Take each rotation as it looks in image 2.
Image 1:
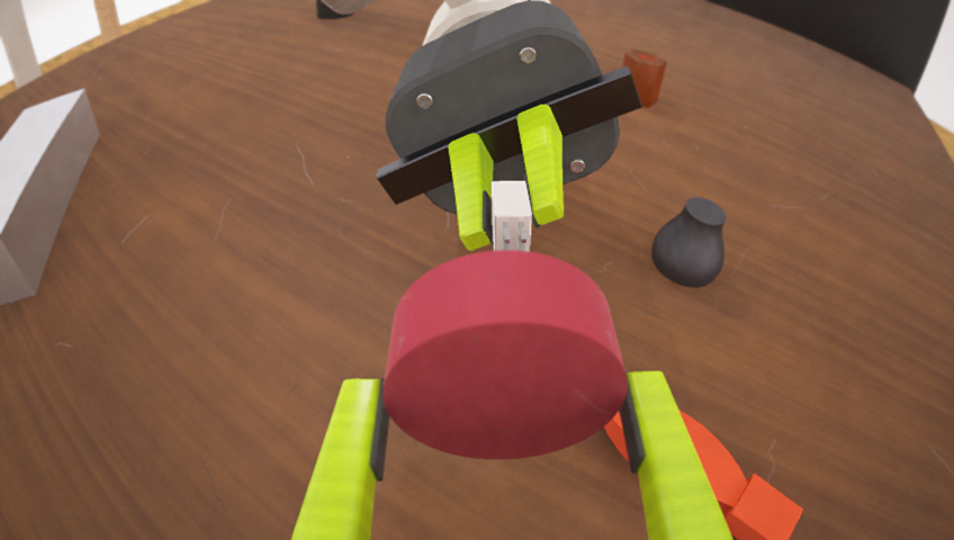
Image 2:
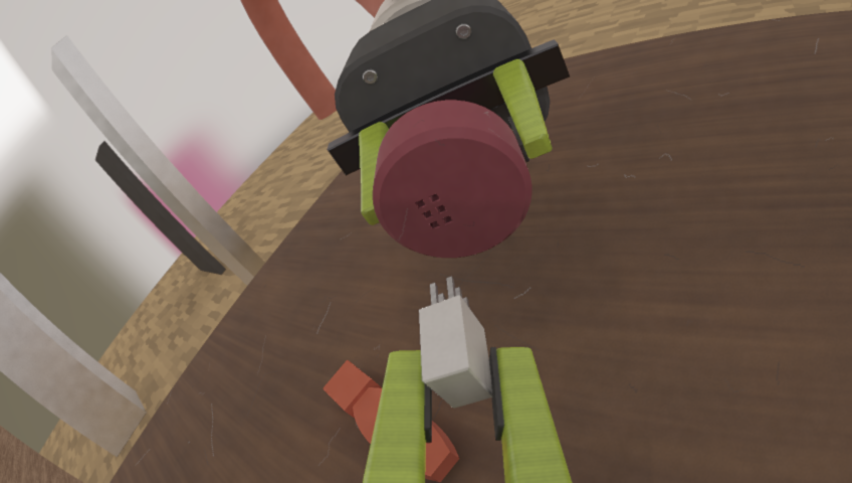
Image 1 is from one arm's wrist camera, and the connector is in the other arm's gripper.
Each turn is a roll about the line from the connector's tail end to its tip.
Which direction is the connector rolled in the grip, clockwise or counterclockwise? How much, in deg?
counterclockwise, 25°
